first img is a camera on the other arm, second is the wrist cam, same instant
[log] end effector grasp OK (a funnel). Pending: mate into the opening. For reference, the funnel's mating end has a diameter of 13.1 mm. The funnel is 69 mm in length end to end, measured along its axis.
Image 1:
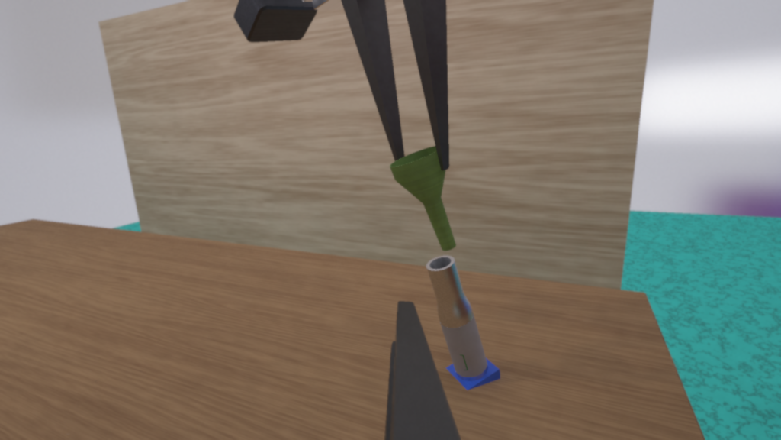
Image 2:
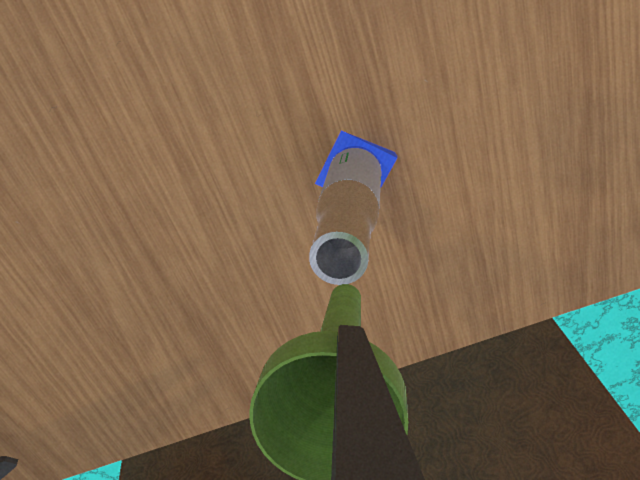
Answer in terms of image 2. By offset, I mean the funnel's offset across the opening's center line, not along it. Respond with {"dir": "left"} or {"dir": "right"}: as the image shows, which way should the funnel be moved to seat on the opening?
{"dir": "left"}
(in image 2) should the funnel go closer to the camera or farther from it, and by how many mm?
closer to the camera, 8.4 mm
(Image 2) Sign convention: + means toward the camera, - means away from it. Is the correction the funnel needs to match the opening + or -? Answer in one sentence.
The correction is +.
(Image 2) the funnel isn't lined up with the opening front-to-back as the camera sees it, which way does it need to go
forward, toward the camera
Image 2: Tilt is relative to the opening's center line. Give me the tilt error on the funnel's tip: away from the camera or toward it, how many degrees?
Away from the camera, 5°
